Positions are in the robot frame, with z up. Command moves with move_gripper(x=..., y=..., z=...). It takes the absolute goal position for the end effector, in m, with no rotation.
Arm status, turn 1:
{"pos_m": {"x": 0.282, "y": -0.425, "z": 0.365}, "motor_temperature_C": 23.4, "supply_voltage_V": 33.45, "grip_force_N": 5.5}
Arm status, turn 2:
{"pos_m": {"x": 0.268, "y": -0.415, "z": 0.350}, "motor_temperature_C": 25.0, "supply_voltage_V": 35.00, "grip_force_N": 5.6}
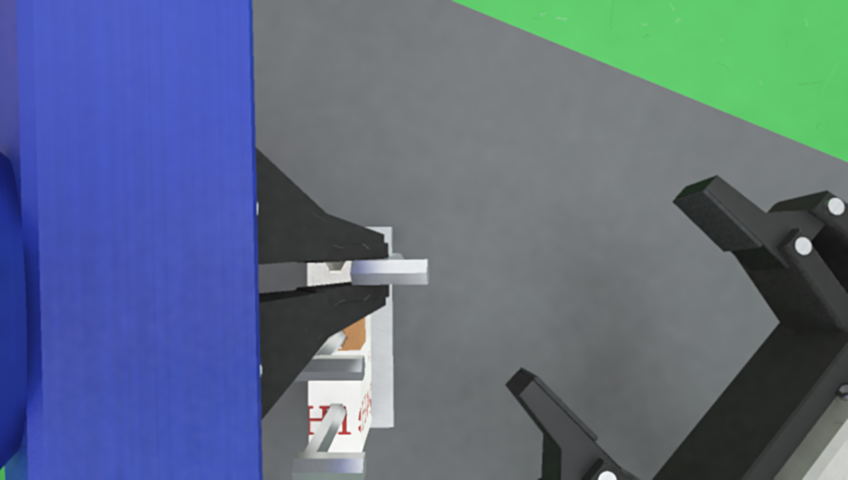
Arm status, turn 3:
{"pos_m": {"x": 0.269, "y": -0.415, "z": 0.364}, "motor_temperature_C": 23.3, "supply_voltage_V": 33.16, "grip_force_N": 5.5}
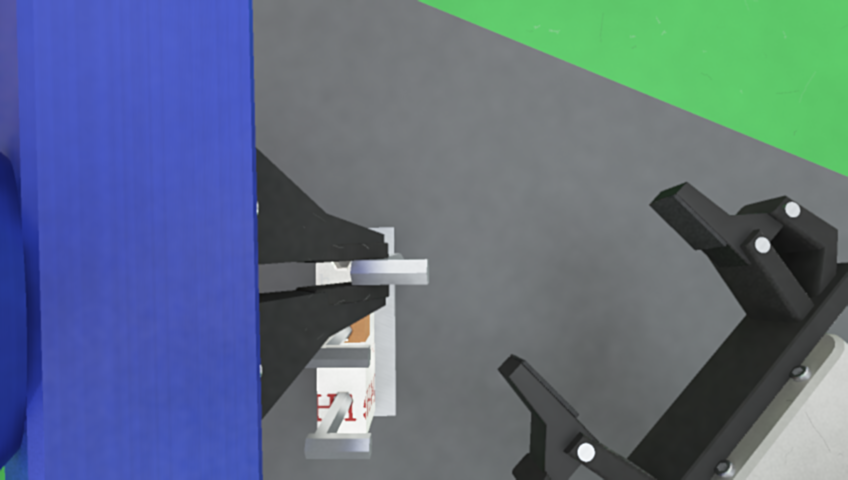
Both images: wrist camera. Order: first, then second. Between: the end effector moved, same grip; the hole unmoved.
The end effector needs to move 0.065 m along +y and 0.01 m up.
move_gripper(x=0.269, y=-0.350, z=0.374)

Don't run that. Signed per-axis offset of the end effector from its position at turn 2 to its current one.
{"x": 0.001, "y": 0.000, "z": 0.014}

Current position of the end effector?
{"x": 0.269, "y": -0.415, "z": 0.364}
